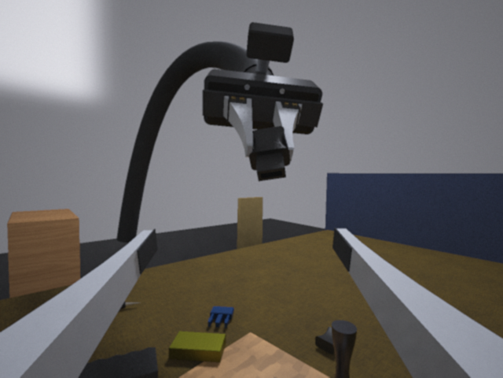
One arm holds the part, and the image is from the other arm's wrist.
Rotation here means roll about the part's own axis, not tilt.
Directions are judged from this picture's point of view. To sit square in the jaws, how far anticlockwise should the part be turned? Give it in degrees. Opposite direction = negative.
-16
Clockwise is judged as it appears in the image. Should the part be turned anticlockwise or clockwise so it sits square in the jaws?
Clockwise
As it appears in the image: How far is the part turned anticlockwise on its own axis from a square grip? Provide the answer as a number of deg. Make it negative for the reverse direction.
+16
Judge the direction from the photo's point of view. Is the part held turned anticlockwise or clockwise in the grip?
Anticlockwise
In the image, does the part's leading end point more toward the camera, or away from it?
Toward
